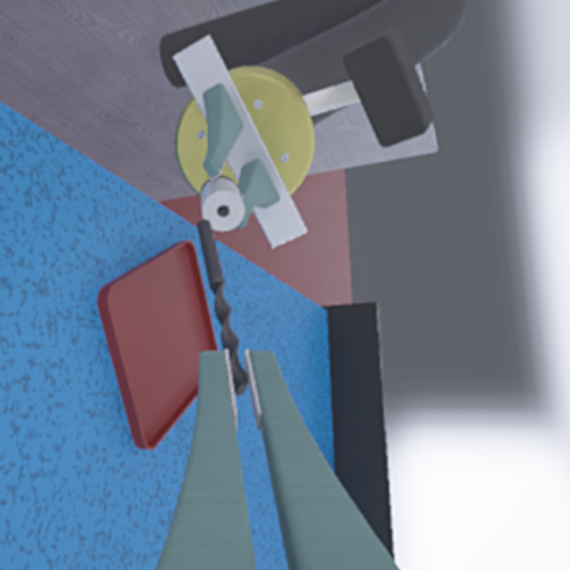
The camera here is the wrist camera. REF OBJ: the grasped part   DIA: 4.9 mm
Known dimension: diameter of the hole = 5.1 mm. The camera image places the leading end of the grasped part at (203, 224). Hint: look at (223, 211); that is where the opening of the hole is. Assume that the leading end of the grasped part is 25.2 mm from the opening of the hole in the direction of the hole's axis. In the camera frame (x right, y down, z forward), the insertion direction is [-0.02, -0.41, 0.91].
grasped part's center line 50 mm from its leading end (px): (227, 330)
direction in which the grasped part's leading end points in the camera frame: [-0.11, -0.65, 0.75]
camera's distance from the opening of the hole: 22.3 cm
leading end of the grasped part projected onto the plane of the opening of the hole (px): (200, 202)
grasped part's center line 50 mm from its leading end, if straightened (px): (211, 287)
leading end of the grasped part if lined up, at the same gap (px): (228, 233)
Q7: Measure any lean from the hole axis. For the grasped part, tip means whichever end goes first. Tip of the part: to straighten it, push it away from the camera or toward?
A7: Away
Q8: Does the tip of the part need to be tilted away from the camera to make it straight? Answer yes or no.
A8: yes
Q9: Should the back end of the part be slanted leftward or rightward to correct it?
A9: It should be slanted leftward.
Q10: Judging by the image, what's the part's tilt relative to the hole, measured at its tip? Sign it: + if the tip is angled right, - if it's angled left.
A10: -2°
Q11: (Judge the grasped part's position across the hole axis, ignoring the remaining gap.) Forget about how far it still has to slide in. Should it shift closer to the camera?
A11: No
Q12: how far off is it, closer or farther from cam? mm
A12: closer, 5.1 mm
